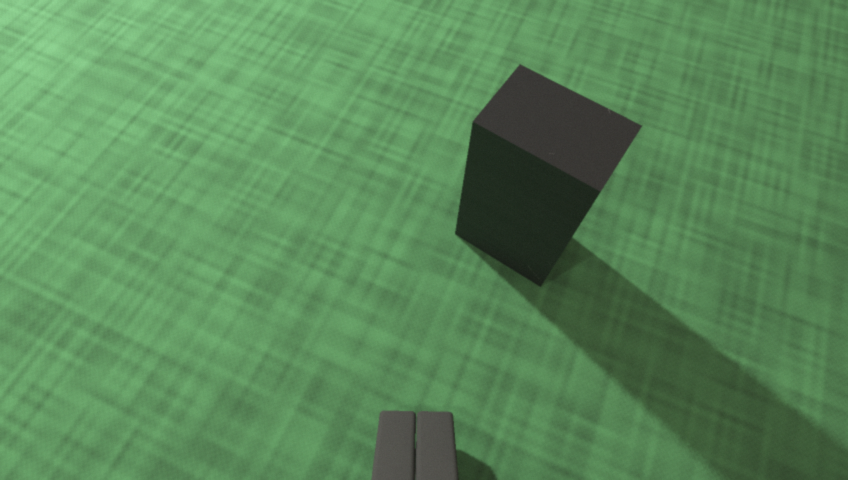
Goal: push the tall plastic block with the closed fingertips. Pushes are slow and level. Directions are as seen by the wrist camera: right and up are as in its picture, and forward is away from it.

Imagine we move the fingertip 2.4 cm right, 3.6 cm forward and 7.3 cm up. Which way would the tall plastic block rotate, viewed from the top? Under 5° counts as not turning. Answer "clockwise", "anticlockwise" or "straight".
clockwise

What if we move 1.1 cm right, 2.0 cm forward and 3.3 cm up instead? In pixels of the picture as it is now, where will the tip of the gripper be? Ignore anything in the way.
(449, 305)
